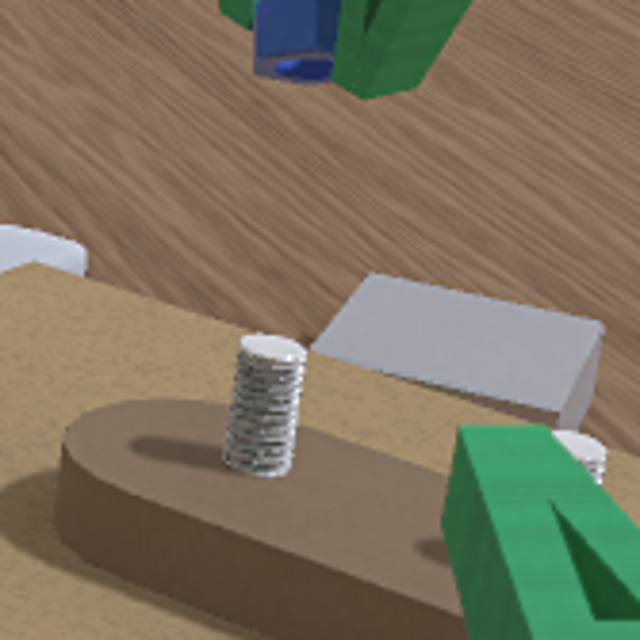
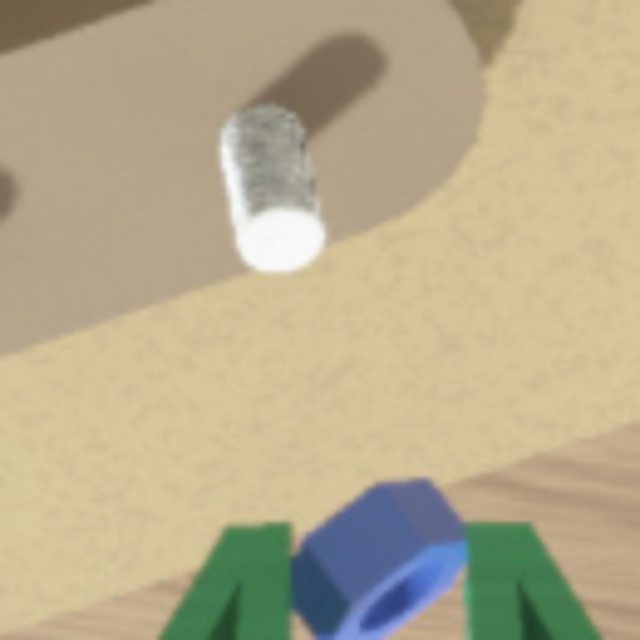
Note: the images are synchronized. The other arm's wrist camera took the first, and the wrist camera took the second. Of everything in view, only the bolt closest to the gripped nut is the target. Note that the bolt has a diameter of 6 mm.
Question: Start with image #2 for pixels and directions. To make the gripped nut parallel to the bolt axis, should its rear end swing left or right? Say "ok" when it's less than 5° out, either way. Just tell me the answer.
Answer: left
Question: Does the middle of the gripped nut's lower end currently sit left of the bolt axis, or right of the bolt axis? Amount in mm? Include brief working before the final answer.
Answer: Leading end at [352, 530], bolt at [282, 241]
Gap along the axis ≈ 24.4 mm
Pushed straight on, it lands at [296, 253]
Its miss has a component of 12.0 px right
Scale that way ≈ 14.88 px/mm
Offset = 12.0 / 14.88 = 0.8 mm
Answer: right, 0.8 mm
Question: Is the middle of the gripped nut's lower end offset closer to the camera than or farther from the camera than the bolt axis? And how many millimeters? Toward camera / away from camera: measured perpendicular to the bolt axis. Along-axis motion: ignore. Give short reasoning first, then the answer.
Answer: Image #2: leading end at [352, 530], bolt at [282, 241]
Image #1: leading end at [312, 69], bolt at [272, 345]
Let g be the gap along the axis, d the offset away from image #2's camera, and s the offset to the right in image #2
s ≈ 0.8 mm
In image #2 it looks 17.6 mm out along the axis: 0.68 g + 0.73 d = 17.6
In image #1 it looks 23.6 mm out along the axis: 0.94 g + 0.26 d + 0.2 s = 23.6
Solving: g = 24.6 mm, d = 1.2 mm
Answer: farther, 1.2 mm
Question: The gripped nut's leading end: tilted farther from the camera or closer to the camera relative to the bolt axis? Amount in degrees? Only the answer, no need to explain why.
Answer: closer, 20°
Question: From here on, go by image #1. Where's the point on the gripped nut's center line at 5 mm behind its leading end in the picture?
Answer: [311, 13]
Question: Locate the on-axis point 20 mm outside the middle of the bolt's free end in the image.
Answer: [302, 123]
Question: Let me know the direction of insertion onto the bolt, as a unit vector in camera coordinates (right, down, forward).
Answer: [-0.09, 0.97, 0.20]
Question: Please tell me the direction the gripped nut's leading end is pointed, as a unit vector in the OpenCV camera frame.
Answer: [-0.05, 0.94, -0.33]
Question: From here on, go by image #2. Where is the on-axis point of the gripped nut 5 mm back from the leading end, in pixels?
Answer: [401, 595]
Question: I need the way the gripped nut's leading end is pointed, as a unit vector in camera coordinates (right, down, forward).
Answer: [-0.58, -0.69, 0.43]
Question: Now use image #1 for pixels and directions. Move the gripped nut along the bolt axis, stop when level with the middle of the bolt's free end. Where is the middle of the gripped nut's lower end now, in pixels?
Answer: [275, 339]
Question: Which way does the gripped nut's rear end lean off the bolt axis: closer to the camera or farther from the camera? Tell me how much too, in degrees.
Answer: farther, 30°
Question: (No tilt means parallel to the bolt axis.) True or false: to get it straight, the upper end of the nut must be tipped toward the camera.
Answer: True
